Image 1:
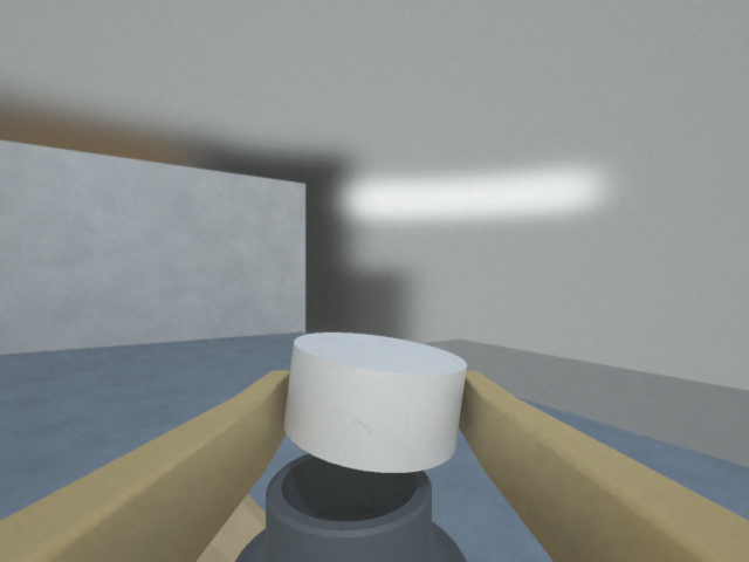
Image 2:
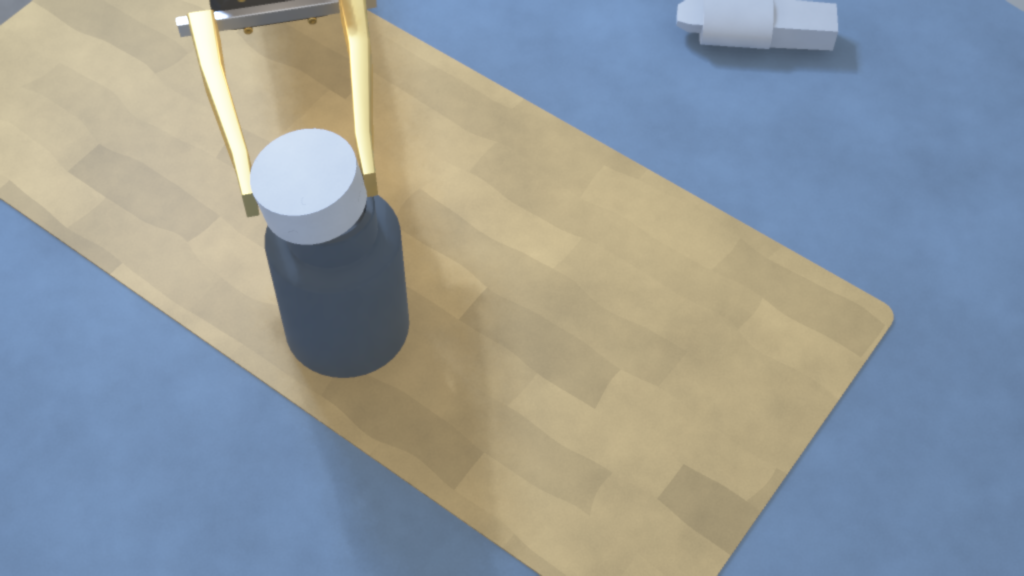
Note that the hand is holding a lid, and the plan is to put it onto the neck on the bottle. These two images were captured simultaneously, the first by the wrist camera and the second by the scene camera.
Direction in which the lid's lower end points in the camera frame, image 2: [0.12, 0.54, 0.84]
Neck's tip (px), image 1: (350, 479)
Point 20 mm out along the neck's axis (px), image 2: (323, 181)

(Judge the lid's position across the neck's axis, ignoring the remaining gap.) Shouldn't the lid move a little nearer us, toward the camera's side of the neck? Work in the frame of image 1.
Yes
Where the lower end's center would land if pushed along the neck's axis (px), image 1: (369, 470)
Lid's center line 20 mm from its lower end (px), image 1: (378, 362)
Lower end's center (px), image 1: (369, 428)
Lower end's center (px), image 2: (315, 201)

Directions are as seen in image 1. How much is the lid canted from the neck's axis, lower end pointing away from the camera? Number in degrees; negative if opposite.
+1

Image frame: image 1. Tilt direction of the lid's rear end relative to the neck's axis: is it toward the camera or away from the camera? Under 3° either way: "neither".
neither
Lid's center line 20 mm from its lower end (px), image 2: (304, 176)
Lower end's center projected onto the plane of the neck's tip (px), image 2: (317, 216)
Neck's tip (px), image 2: (327, 206)
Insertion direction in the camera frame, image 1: [0.00, 1.00, 0.00]
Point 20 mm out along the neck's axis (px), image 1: (349, 409)

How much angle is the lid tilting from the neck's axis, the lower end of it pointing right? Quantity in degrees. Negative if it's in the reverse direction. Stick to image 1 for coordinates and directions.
-8

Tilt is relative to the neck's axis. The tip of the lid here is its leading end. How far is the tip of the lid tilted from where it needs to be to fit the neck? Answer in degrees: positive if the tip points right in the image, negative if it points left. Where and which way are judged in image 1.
-8°
